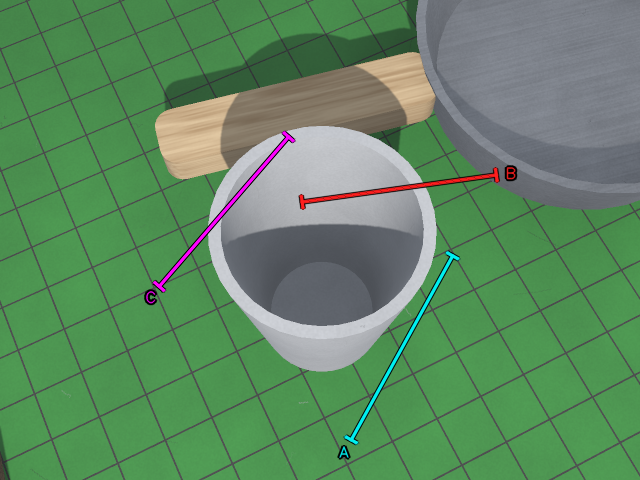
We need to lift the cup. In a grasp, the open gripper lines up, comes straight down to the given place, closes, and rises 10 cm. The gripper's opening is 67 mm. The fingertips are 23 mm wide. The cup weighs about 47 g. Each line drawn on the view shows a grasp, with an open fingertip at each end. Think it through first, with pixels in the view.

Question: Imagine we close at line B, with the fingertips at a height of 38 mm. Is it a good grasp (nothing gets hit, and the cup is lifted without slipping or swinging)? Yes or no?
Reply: Open fingertips: (302, 202) and (496, 174)
Way in: a finger hits the cup at (298, 140).
Answer: No
